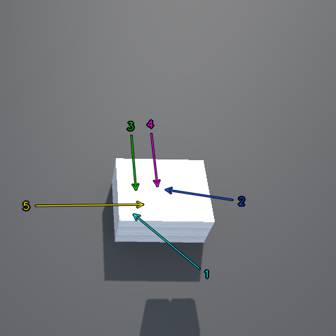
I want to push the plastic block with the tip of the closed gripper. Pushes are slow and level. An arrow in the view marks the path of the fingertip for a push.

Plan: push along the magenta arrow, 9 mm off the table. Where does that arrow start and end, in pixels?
From [151, 133] to [157, 185]

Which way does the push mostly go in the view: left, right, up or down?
down

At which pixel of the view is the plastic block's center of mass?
[159, 200]

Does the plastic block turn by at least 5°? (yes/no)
no
